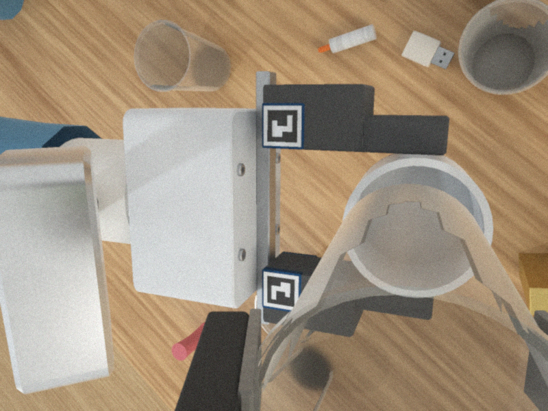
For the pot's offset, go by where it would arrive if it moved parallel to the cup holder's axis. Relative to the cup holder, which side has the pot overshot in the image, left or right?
Left
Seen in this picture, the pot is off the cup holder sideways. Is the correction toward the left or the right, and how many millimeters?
Toward the right, 2 mm
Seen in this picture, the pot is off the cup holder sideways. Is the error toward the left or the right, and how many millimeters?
Toward the left, 2 mm
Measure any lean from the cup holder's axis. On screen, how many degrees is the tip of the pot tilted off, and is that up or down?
7°, up
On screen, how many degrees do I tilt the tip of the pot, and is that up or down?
7°, down
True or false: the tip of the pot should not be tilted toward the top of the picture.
True
